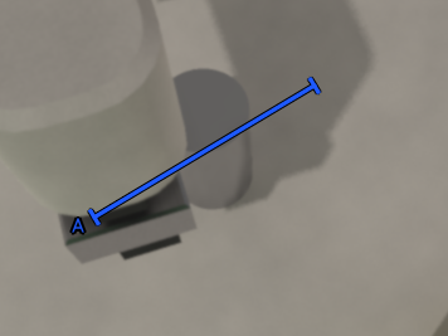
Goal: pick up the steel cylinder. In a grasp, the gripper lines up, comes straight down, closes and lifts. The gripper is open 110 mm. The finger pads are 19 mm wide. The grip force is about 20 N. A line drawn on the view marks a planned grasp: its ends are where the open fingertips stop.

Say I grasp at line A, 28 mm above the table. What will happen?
It's held firmly, and lifts cleanly.
